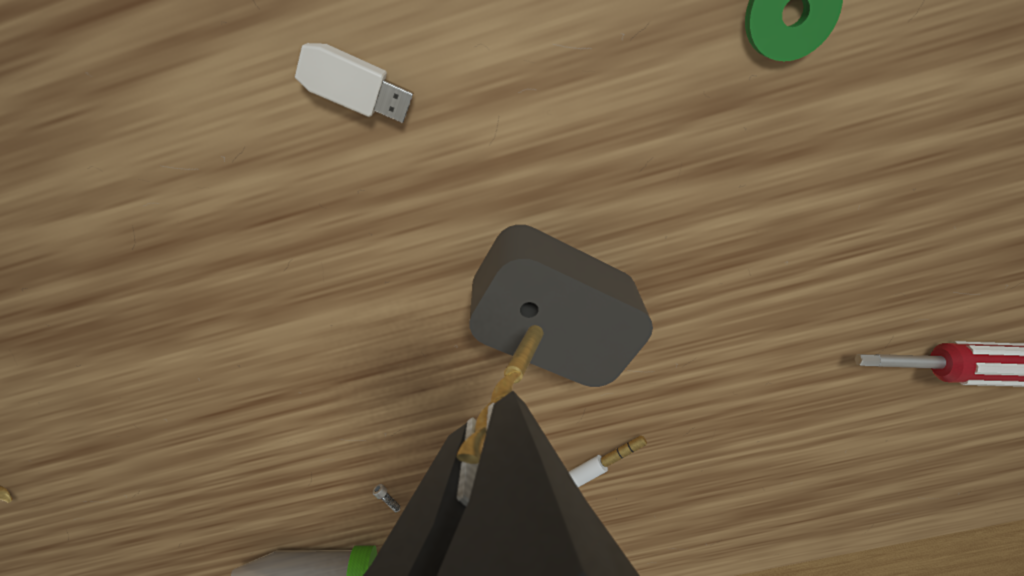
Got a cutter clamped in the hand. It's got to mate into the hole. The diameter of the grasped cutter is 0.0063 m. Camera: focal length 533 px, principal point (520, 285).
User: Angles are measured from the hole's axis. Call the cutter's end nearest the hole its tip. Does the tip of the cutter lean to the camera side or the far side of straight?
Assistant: It leans to the far side, by 14.0°.
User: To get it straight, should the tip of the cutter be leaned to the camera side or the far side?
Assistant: Lean it 14.0° to the camera side.
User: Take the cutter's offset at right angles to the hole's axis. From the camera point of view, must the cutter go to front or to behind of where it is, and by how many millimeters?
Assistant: To behind, 2.3 mm
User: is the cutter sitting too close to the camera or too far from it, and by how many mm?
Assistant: too close to the camera, 2.3 mm
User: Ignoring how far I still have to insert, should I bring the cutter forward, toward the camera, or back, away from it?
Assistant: I should bring it back.
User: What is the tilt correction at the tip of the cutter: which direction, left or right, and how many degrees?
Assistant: Left, 14.5°
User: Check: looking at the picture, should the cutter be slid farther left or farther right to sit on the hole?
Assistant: Farther left
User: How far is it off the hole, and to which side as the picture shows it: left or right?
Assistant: 1.7 mm to the right
